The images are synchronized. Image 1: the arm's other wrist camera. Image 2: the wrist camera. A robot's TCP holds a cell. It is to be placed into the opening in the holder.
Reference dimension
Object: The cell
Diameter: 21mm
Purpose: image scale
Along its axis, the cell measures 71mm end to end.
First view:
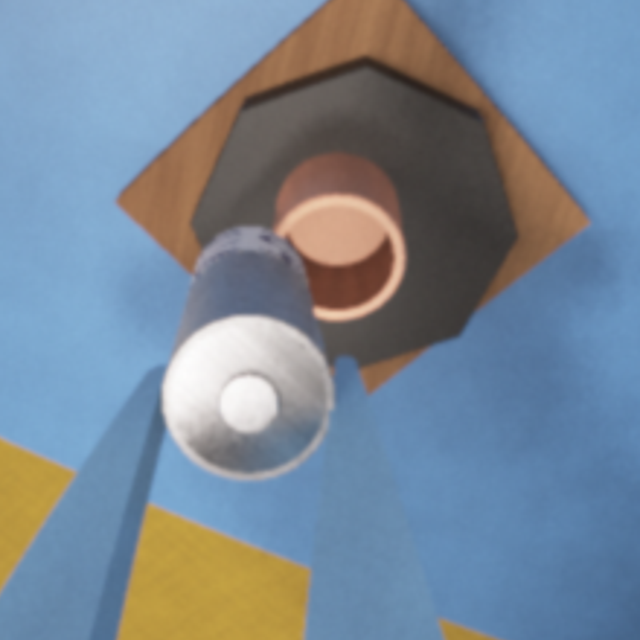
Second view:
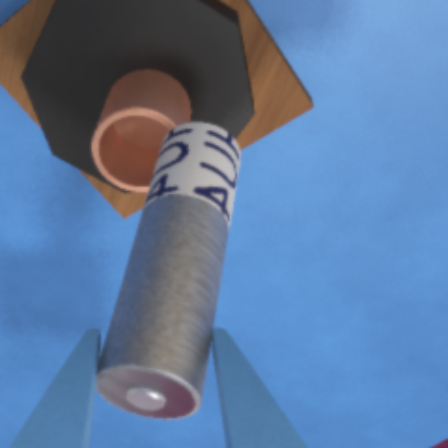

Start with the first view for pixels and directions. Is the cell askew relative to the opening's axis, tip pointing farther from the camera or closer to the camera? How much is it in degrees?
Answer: farther, 13°
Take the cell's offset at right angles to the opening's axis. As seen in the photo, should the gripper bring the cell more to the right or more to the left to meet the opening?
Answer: It should bring it more to the right.
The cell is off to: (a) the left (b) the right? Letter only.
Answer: a
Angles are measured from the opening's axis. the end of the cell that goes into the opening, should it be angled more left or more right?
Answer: right
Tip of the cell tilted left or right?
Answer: Left
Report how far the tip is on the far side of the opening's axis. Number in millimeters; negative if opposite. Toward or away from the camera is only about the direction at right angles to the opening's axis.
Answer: 5.1
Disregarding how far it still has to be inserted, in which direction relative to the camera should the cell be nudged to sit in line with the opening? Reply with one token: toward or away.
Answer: toward
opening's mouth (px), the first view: (337, 259)
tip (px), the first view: (249, 281)
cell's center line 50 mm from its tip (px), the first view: (248, 354)
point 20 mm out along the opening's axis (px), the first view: (337, 305)
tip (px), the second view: (200, 153)
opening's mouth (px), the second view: (138, 152)
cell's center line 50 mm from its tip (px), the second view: (165, 309)
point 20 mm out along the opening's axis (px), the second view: (128, 192)
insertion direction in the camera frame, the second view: [0.12, -0.61, 0.79]
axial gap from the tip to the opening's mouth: 2.4 mm
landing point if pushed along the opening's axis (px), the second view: (201, 149)
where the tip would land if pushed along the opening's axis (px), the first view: (250, 276)
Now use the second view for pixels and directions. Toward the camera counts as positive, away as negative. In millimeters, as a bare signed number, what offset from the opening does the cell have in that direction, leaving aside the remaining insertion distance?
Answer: 3.9
